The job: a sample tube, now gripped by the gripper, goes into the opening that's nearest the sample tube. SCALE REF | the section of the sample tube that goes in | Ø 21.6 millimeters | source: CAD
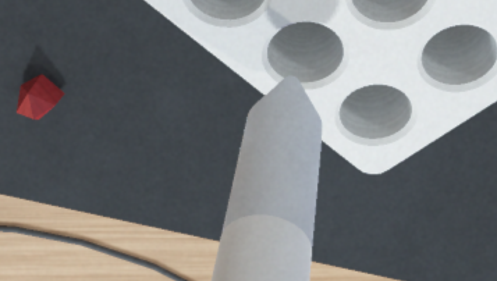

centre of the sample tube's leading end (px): [291, 83]
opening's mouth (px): [305, 56]
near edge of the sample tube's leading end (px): [290, 75]
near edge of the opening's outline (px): [304, 25]
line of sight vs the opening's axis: 39°
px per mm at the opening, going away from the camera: 2.5
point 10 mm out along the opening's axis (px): [306, 76]
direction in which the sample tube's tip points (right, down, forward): [0.10, -0.48, 0.87]
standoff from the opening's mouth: 0.010 m
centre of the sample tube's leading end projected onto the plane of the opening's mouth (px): [290, 61]
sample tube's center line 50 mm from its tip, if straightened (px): [295, 214]
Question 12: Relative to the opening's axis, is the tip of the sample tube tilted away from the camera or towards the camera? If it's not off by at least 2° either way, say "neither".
away
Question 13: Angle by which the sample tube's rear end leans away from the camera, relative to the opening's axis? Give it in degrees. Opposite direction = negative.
-3
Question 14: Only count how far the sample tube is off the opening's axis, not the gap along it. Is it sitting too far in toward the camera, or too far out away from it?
Too far out away from it
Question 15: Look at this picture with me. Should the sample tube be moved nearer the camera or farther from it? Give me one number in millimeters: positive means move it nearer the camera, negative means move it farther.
+2 mm
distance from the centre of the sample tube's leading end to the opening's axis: 0.005 m
